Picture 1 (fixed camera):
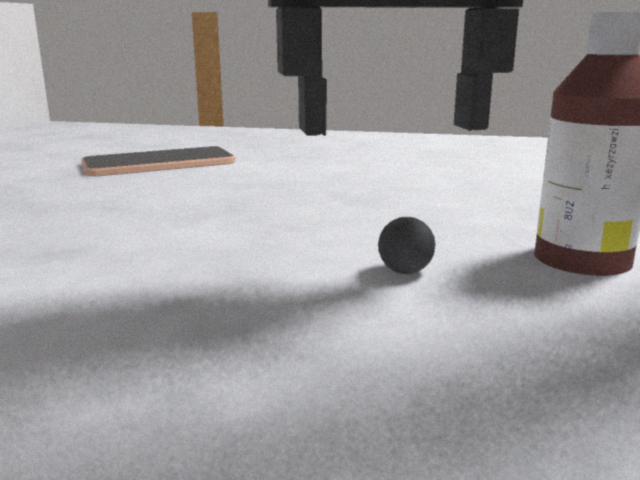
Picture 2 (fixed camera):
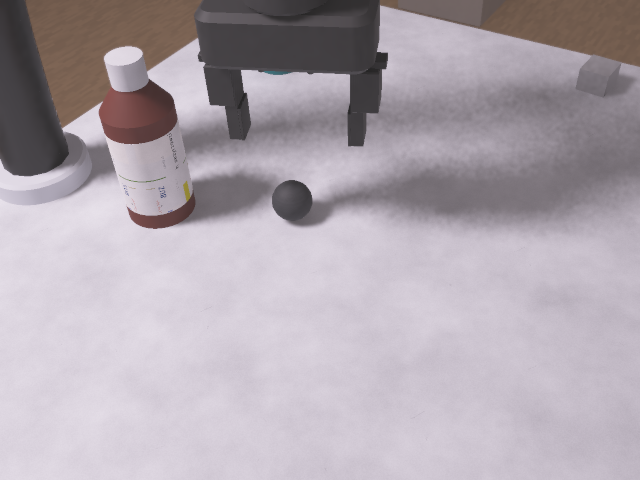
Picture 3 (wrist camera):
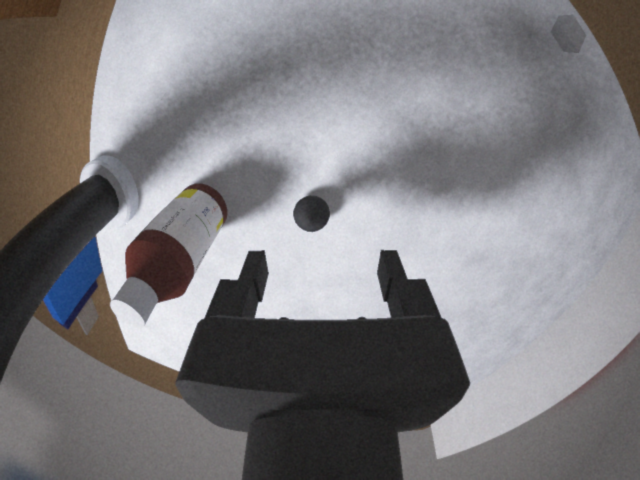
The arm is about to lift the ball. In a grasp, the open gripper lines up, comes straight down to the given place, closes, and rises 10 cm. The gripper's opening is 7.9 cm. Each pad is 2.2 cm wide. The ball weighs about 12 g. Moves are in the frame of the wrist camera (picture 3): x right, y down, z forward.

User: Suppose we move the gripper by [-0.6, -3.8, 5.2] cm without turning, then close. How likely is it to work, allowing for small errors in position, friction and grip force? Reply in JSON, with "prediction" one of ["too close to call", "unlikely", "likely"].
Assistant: {"prediction": "likely"}
